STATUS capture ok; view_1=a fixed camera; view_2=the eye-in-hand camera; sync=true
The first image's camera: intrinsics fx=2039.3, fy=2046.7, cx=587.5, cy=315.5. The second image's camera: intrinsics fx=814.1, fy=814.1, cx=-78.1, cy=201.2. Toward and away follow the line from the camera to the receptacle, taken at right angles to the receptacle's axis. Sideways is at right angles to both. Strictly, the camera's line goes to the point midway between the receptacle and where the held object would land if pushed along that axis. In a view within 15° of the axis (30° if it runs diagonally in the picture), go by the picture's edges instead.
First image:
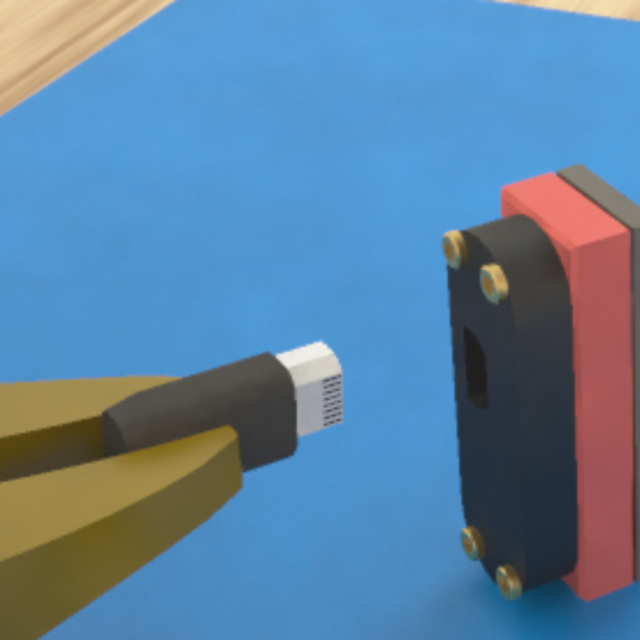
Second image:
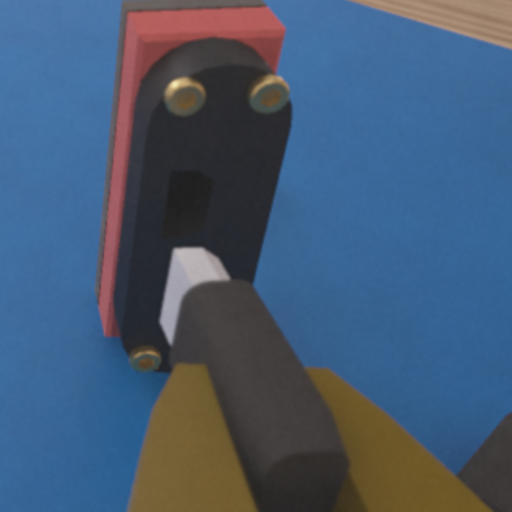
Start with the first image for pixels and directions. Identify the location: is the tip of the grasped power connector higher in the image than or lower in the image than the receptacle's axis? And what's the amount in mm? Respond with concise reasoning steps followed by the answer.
Tip at (333, 386), receptacle at (476, 371)
Gap along the axis ≈ 24.9 mm
Pushed straight in, it lands at (459, 345)
Its miss has a component of 29.8 px up in the image
Scale that way ≈ 5.61 px/mm
Offset = 29.8 / 5.61 = 5.3 mm
Answer: Higher, 5.3 mm
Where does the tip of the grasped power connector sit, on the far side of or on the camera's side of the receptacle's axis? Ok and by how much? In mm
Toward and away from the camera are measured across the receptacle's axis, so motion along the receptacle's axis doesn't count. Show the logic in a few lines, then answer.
The first image: tip at (333, 386), receptacle at (476, 371)
The second image: tip at (188, 284), receptacle at (187, 205)
Let g be the gap along the axis, d the offset away from the first image's camera, and s the offset downward in the first image
s ≈ -5.3 mm
In the first image it looks 24.4 mm out along the axis: 0.92 g + 0.38 d = 24.4
In the second image it looks -4.5 mm across the axis (right is positive): -0.98 d + 0.18 s = -4.5
Solving: g = 25.0 mm, d = 3.6 mm
Answer: Far side, 3.6 mm
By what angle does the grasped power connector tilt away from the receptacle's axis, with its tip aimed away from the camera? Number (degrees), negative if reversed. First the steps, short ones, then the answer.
If it were straight, the grasped power connector would be seen about 72° from end-on
It's seen about 67° from end-on
Its rear end leans 72 - 67 = 5° towards the camera, so its tip points away from the camera
Answer: +5
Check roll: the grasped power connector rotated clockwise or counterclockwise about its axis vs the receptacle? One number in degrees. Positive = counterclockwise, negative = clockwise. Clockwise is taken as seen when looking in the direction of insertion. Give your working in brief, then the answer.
Across its tip, its midline runs from (332, 350) to (334, 421)
Matched to the receptacle, that would run from (331, 349) to (335, 422)
So it's rolled about 2° clockwise
Answer: -2
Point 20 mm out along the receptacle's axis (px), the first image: (374, 405)
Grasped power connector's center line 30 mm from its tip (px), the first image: (175, 438)
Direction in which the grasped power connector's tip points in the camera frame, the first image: [0.82, -0.27, 0.51]
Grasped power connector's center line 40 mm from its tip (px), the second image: (296, 492)
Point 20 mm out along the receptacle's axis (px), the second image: (216, 274)
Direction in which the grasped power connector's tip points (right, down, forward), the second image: [-0.05, -0.54, 0.84]
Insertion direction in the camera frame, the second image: [0.02, -0.58, 0.81]
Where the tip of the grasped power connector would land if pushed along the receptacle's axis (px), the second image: (156, 195)
